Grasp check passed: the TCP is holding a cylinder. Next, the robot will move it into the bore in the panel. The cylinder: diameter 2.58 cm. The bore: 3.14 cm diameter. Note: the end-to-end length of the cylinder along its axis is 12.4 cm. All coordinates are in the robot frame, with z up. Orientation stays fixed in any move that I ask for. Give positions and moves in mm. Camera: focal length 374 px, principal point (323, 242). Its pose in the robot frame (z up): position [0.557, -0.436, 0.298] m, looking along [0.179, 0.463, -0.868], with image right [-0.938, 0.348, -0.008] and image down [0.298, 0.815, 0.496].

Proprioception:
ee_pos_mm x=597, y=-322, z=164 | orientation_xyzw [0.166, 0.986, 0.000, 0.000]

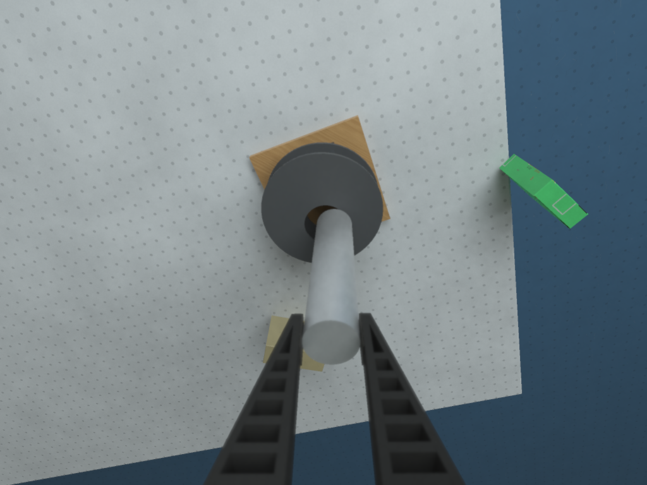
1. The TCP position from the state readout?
x=597, y=-322, z=164
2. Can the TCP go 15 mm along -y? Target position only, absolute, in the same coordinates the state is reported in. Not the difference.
x=597, y=-337, z=164
